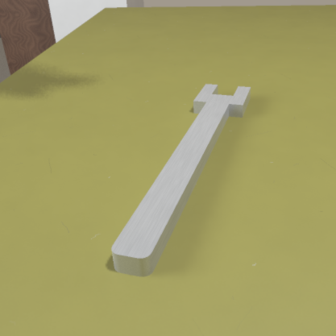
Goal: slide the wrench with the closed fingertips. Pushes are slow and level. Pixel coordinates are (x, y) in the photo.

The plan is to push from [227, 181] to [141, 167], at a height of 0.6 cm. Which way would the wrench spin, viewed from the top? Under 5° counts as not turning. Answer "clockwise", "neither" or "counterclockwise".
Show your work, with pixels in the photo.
In the photo, it goes mostly left.
The center of mass is at [199, 141].
The push's line passes below the center of mass.
Pushing left, below the center of mass, turns it clockwise.
Answer: clockwise
